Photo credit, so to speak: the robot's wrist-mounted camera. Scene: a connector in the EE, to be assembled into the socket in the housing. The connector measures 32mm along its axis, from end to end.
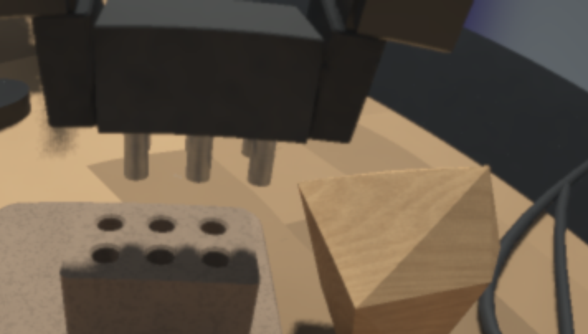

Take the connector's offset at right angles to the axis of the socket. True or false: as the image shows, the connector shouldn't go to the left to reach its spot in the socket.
False
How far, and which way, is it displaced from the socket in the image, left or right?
6.7 mm right
